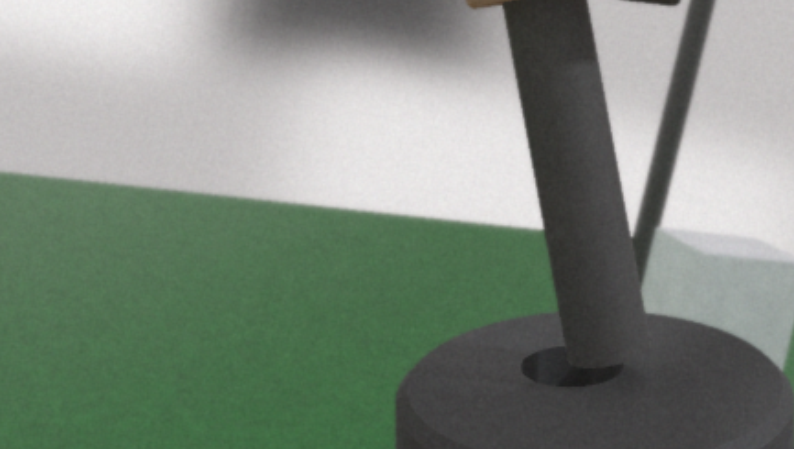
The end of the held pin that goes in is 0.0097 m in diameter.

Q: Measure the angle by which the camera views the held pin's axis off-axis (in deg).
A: 72

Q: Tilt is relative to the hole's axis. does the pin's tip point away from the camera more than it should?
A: no

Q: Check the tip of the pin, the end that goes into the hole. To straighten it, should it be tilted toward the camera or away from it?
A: Away from it

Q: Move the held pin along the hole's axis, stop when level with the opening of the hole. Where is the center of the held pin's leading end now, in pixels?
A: [609, 376]

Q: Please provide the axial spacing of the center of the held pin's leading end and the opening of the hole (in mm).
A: 2.9

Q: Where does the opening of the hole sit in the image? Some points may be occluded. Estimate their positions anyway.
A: [572, 365]

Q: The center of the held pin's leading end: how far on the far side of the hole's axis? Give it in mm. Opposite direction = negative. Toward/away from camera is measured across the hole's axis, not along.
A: -3.3

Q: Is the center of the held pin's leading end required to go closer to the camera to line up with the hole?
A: no

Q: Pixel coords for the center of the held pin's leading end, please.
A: [609, 351]

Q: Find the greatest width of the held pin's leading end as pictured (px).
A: 85

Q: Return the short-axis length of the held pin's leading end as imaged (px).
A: 27
